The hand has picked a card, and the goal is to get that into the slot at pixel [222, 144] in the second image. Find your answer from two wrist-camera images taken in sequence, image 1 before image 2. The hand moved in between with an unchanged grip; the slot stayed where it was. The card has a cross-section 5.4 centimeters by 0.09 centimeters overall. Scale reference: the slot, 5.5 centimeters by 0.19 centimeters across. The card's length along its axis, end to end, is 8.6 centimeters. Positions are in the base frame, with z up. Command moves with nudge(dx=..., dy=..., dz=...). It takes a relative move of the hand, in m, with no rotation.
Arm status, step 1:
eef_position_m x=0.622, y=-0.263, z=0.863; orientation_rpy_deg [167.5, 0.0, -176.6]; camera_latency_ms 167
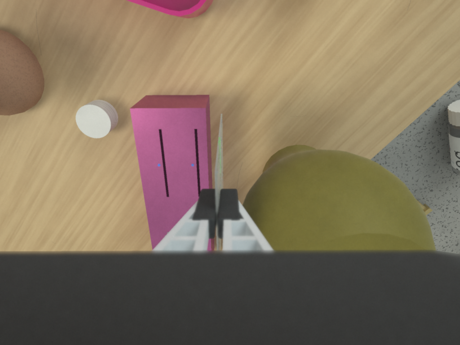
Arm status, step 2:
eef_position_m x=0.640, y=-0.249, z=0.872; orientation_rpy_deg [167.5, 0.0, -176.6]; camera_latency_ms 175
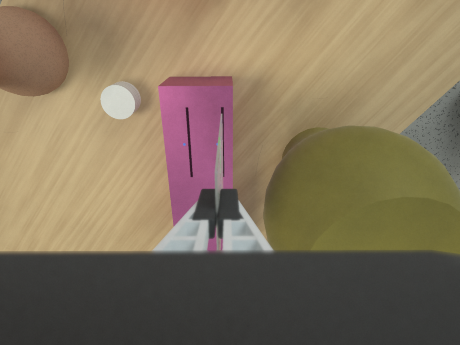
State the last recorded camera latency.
175 ms
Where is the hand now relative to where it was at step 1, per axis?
x=0.018, y=0.014, z=0.009
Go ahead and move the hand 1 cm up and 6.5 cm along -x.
nudge(dx=-0.065, dy=0.000, dz=0.010)
